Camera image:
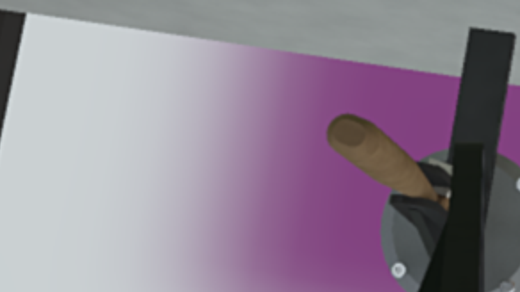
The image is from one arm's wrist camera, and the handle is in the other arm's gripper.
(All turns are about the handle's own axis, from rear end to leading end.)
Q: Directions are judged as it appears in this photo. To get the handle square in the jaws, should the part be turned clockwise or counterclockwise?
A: counterclockwise
